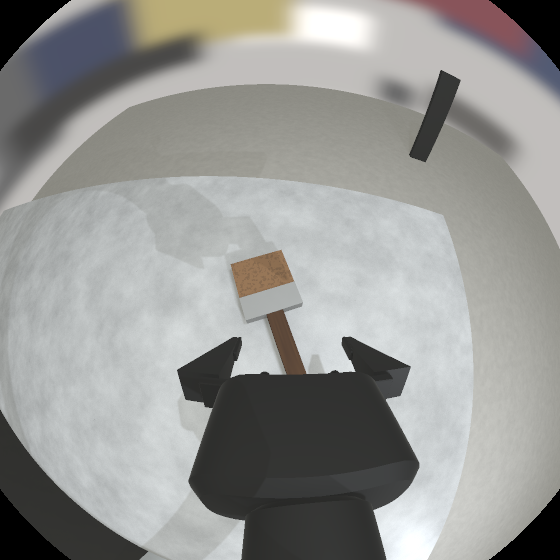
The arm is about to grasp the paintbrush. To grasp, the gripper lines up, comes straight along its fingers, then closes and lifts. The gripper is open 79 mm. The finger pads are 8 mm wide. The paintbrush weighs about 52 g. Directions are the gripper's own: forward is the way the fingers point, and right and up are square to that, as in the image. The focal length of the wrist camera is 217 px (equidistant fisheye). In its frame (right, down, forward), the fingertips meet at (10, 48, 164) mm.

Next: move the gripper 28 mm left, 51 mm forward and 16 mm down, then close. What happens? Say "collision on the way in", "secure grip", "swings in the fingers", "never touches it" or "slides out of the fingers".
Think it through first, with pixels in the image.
Open fingertips: (224, 329) and (300, 331)
Their height above the table: 8 mm
Way in: clear.
The fingers overlap it by 8 mm from their tips.
Width at the pads: 18 mm
Once gripped, the pads press on it head-on.
Weight: about 52 g
Center of mass: (272, 307)
The pads can hold that.
Answer: secure grip
